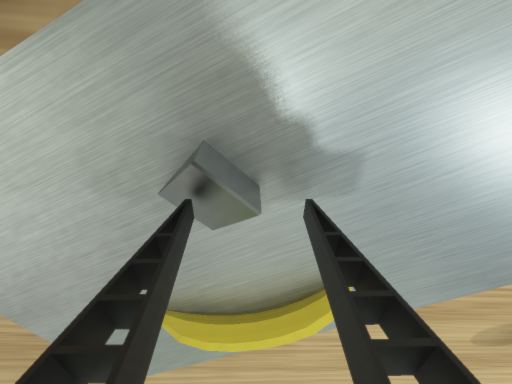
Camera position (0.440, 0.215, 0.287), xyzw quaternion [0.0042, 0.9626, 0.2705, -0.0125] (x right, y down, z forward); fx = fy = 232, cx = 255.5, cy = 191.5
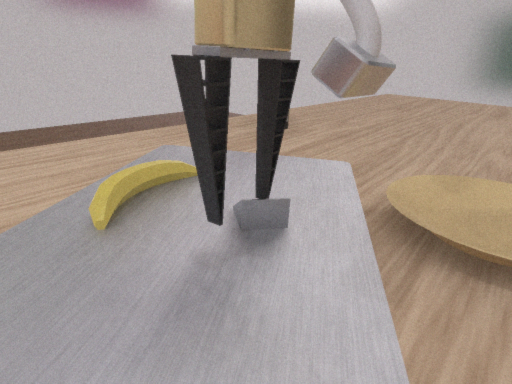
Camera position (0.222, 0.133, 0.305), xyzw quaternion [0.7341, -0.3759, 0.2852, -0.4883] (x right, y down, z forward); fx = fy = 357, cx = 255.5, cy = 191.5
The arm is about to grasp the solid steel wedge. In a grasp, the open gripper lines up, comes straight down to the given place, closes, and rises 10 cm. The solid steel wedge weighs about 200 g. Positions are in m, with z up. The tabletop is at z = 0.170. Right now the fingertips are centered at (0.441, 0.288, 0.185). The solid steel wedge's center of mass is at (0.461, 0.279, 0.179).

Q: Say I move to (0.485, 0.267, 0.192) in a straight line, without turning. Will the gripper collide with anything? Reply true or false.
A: true
